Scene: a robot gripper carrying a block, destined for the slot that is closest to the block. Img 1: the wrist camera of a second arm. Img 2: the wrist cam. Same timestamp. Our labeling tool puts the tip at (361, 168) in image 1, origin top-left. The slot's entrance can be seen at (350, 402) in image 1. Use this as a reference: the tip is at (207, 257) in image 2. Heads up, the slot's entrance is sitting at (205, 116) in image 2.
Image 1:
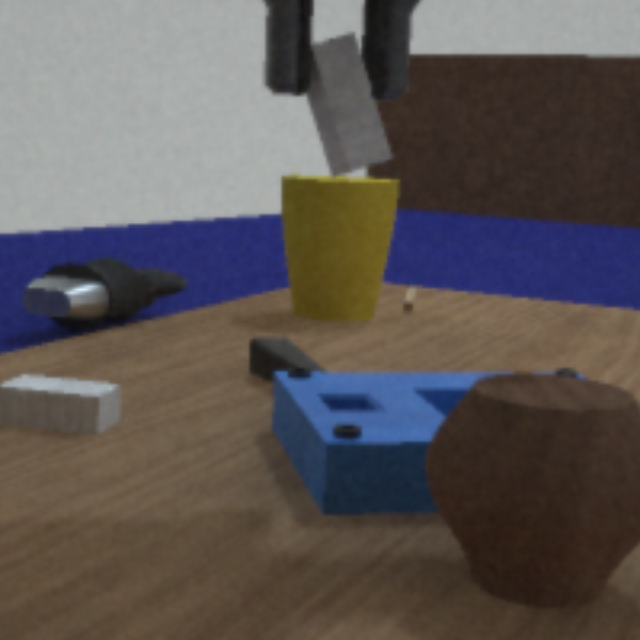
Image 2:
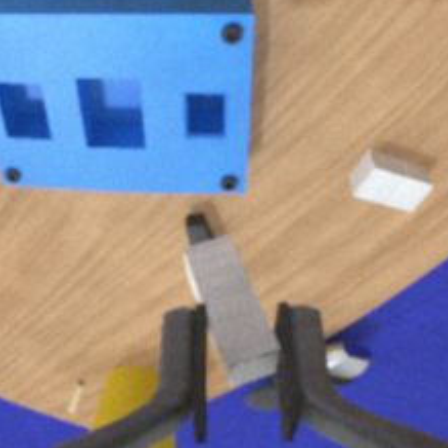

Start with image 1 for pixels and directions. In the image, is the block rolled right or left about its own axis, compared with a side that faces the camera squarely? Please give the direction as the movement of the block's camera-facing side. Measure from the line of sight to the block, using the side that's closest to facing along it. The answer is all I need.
Right

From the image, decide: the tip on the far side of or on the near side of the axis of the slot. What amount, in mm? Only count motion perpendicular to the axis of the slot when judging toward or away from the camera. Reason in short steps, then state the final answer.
Image 1: tip at (361, 168), slot at (350, 402)
Image 2: tip at (207, 257), slot at (205, 116)
Let g be the gap along the axis, d the offset away from image 1's camera, and s the offset to the right in image 1
s ≈ -0.3 mm
In image 1 it looks 51.2 mm out along the axis: 0.97 g + 0.24 d = 51.2
In image 2 it looks 30.6 mm out along the axis: 0.62 g + 0.77 d - 0.17 s = 30.6
Solving: g = 53.7 mm, d = -3.5 mm
So: 3.5 mm to the near side

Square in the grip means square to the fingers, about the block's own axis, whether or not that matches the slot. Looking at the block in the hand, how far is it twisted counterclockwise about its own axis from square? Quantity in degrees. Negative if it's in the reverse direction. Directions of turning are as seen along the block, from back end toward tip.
+4

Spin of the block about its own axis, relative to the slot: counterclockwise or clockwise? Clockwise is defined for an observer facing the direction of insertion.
Counterclockwise

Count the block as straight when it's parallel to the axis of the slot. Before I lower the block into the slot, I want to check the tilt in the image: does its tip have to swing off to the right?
No

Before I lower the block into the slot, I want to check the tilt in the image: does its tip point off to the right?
Yes
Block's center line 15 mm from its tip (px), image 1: (341, 101)
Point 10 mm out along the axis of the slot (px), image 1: (353, 359)
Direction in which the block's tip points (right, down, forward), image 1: [0.30, 0.94, 0.14]
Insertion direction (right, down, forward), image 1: [-0.05, 0.98, 0.19]
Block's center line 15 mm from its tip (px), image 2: (232, 316)
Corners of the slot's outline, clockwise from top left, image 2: (186, 95), (225, 95), (224, 136), (187, 136)
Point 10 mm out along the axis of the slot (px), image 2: (205, 138)
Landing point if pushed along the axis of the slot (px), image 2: (209, 108)
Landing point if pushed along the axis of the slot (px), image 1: (349, 405)
